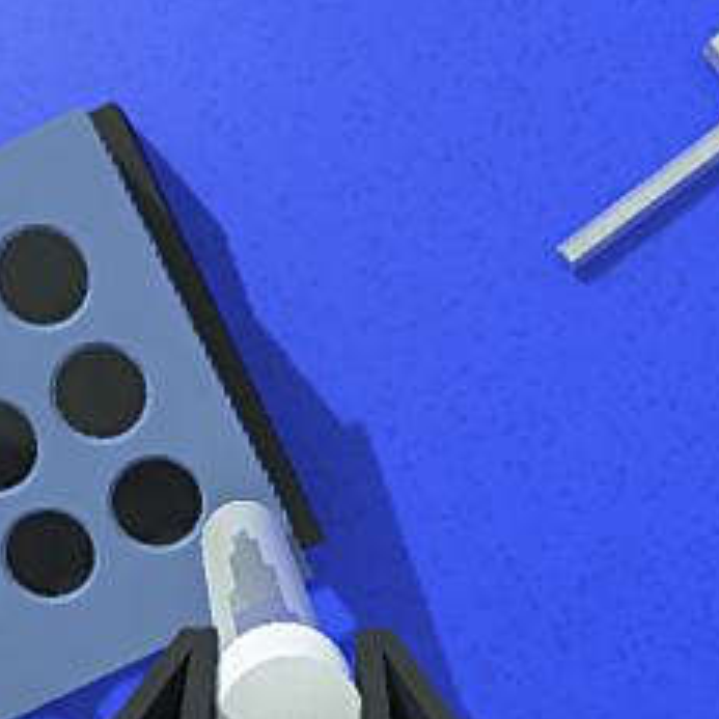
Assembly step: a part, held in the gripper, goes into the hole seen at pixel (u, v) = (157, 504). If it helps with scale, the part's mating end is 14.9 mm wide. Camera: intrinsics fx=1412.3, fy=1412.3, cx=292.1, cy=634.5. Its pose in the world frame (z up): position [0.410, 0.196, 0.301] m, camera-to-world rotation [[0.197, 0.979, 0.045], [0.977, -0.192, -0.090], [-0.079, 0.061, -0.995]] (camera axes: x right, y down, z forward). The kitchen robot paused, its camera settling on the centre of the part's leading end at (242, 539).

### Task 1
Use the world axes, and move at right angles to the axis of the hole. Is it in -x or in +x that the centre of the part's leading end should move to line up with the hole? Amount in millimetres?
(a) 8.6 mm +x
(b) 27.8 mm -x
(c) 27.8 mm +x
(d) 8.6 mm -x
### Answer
d
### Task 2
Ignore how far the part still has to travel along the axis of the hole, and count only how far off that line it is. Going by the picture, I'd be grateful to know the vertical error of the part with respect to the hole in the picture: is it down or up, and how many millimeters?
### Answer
Down, 6.0 mm
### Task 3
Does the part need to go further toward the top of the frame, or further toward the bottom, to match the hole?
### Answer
Further toward the top
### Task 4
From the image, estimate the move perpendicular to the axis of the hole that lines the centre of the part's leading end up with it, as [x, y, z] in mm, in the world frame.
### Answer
[-8.6, -13.8, 2.8]
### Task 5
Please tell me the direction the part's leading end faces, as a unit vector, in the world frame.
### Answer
[-0.28, -0.12, -0.95]
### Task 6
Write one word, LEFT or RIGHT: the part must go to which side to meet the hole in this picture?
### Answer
LEFT
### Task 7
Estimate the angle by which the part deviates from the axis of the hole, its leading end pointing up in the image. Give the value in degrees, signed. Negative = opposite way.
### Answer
2
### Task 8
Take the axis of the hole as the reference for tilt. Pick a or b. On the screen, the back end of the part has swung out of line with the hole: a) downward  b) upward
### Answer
a
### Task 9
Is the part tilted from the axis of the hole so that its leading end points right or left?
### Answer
left
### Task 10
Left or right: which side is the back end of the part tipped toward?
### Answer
Right
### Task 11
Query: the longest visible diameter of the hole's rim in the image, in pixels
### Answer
91 px
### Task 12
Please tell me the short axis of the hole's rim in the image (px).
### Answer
88 px
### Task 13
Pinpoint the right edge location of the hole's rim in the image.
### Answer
(202, 503)
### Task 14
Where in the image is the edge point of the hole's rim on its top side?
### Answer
(155, 458)
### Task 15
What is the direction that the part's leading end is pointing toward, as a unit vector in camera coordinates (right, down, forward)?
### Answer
[-0.10, -0.31, 0.94]
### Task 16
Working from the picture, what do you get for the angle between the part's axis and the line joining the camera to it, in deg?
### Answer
15 degrees
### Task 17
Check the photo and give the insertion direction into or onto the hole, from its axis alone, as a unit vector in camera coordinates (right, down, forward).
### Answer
[-0.02, -0.27, 0.96]
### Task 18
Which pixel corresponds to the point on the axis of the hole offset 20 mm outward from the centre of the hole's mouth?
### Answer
(148, 526)
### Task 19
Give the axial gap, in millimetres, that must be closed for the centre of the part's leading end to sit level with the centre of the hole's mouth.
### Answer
Hard to tell when looking along the axis: about 0 to 7 mm. A look from the side would help.
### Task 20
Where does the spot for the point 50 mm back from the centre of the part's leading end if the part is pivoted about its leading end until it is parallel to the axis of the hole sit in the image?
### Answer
(238, 611)
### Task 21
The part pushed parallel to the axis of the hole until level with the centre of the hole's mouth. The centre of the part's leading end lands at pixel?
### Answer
(242, 536)
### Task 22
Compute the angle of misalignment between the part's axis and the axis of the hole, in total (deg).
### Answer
5 degrees
